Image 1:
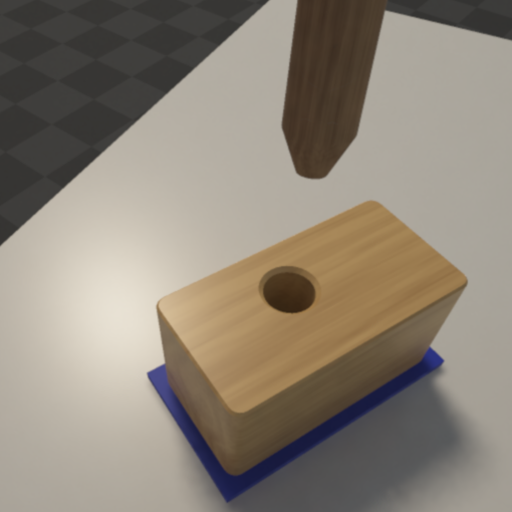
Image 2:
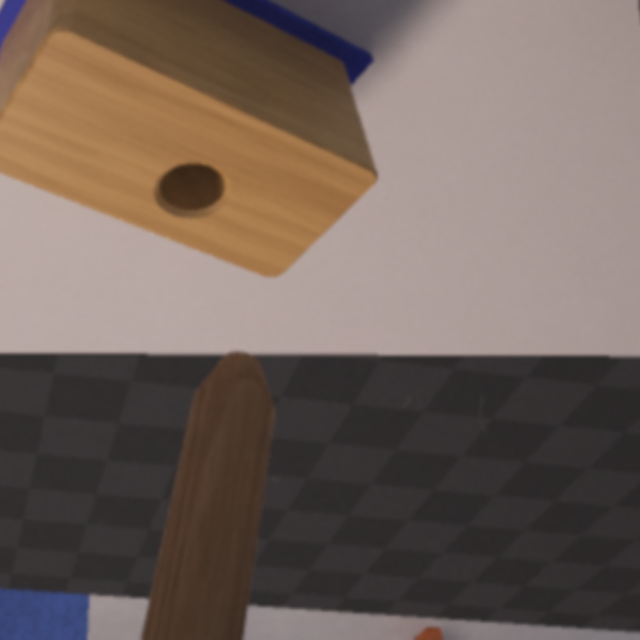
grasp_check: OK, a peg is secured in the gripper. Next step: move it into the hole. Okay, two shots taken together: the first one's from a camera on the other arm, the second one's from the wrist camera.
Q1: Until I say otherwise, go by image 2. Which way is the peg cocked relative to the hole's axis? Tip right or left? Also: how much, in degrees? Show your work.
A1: Tip at [242, 361]
30 mm back along its center line: [207, 553]
If it were straight, that would be at [262, 553]
The difference has a component of 54.5 px left
At about 7.37 px/mm, that's 54.5 / 7.37 = 7.4 mm
Its tail end leans asin(7.4 / 30) = 14° that way, so its tip points right
Final answer: 14° right
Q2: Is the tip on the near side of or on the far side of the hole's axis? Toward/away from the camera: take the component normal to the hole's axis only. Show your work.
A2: Image 2: tip at [242, 361], hole at [192, 191]
Image 1: tip at [311, 172], hole at [289, 289]
Let g be the gap along the axis, d the offset away from image 2's camera, and s the offset to the right in image 2
s ≈ 6.4 mm
In image 2 it looks 27.8 mm out along the axis: 0.7 g + 0.71 d - 0.02 s = 27.8
In image 1 it looks 0.1 mm across the axis (right is positive): -0.99 d - 0.17 s = 0.1
Solving: g = 41.1 mm, d = -1.2 mm
Final answer: Near side
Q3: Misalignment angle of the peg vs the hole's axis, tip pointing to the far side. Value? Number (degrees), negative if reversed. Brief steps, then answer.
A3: If it were straight, the peg would be seen about 56° from end-on
It's seen about 59° from end-on
Its tail end leans 59 - 56 = 3° to the far side, so its tip points to the near side
Final answer: -3
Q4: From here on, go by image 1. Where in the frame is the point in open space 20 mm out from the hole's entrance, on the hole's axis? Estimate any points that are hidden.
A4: [300, 231]
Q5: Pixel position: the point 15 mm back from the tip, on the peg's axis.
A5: [327, 83]
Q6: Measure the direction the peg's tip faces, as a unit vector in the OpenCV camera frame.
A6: [-0.05, 0.76, 0.65]
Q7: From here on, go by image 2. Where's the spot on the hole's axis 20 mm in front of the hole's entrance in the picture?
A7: [197, 268]
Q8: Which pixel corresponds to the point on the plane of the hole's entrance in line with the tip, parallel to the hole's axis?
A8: [224, 184]
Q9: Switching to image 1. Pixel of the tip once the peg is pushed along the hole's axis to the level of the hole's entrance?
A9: [286, 309]
